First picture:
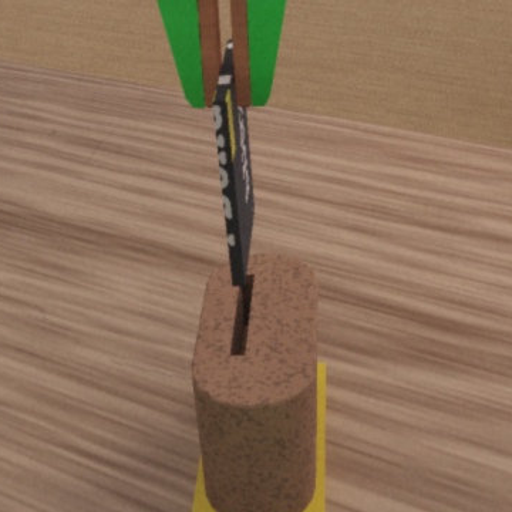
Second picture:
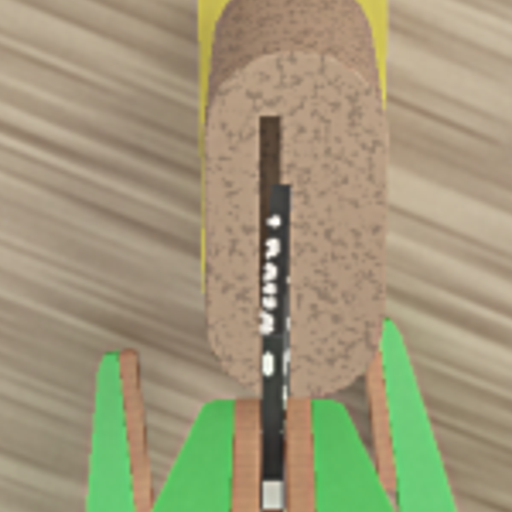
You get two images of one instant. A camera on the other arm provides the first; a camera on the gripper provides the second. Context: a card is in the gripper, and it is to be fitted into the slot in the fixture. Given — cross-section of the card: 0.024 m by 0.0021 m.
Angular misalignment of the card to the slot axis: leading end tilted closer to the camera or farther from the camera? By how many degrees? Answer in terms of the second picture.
0 degrees
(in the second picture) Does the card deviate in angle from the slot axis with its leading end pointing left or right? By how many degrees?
right, 2 degrees
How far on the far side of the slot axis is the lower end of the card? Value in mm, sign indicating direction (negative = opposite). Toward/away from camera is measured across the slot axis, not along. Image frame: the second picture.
1.2
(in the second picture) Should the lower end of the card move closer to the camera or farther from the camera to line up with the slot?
closer
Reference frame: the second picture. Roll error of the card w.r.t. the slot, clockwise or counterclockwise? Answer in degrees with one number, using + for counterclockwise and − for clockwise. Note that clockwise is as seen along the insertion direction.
0
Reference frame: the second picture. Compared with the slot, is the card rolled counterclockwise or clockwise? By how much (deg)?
0 degrees
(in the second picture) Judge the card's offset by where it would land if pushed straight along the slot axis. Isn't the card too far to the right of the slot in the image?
Yes
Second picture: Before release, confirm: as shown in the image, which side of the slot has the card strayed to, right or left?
Right
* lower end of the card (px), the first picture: [244, 247]
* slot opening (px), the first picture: [242, 312]
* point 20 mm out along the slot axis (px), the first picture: [236, 219]
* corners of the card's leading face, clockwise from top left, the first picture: [243, 211], [254, 211], [245, 287], [232, 287]
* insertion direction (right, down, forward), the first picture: [0.07, 0.78, 0.63]
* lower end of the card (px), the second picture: [281, 285]
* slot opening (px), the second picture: [270, 214]
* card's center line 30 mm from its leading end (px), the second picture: [272, 440]
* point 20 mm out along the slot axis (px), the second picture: [270, 296]
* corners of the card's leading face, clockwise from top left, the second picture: [271, 183], [291, 184], [290, 382], [271, 381]
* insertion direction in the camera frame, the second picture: [0.00, -0.32, 0.95]
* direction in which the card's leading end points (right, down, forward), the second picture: [0.03, -0.32, 0.95]
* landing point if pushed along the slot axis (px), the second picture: [280, 223]
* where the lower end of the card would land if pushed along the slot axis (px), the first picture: [248, 316]
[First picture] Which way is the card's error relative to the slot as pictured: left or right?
Right
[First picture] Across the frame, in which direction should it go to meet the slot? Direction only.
left
